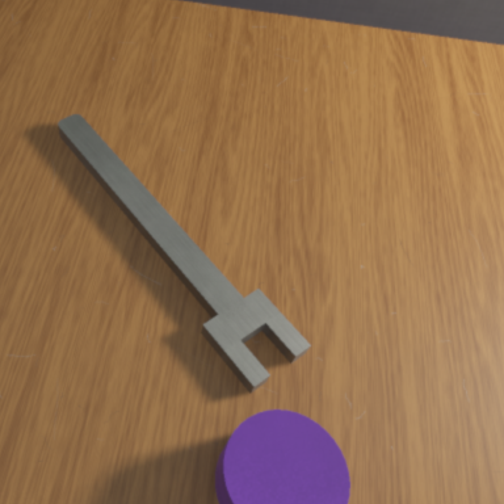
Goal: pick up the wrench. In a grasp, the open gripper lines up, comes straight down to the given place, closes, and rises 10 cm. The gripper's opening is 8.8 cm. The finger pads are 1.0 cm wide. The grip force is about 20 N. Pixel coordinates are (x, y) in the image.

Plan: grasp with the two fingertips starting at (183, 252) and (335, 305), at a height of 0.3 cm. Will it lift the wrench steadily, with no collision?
No.
